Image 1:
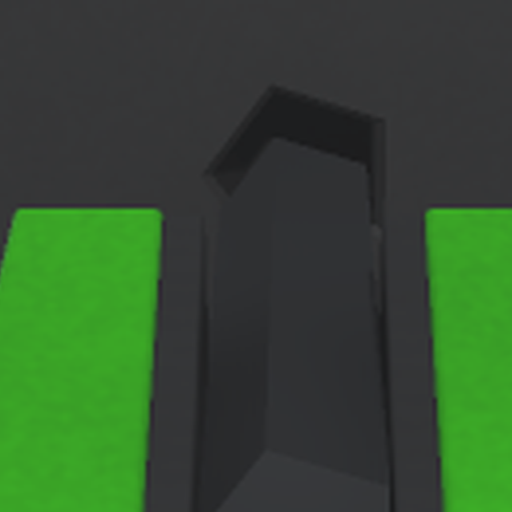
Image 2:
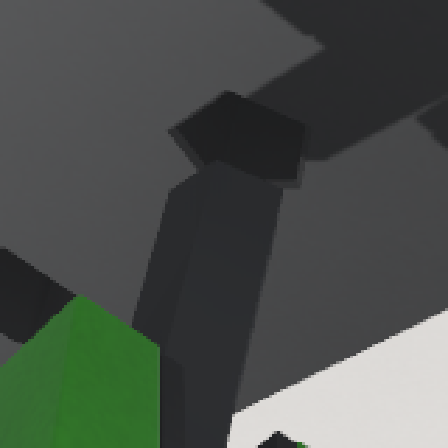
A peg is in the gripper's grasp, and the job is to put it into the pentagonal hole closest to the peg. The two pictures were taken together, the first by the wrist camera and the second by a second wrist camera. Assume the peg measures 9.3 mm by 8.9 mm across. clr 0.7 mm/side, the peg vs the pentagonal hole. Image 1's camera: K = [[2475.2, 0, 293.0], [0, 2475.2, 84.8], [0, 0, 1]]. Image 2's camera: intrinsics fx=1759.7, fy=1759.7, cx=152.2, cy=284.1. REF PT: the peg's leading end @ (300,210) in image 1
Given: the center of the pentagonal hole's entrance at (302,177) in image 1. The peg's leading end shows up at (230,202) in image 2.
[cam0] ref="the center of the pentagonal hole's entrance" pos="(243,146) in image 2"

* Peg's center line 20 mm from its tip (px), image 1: (300,341)
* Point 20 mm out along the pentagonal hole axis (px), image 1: (303,298)
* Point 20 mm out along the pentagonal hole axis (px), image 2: (192,340)
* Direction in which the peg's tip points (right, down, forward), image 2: [0.22, -0.77, 0.60]
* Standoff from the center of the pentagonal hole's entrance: 6 mm
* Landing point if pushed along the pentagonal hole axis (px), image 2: (244,147)
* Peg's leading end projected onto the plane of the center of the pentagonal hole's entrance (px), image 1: (300,176)

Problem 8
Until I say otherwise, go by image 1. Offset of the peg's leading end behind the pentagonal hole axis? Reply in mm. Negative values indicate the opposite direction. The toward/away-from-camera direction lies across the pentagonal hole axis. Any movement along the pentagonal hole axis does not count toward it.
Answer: 0

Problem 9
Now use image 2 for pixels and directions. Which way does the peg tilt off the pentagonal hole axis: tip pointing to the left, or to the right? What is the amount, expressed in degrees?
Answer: 0°
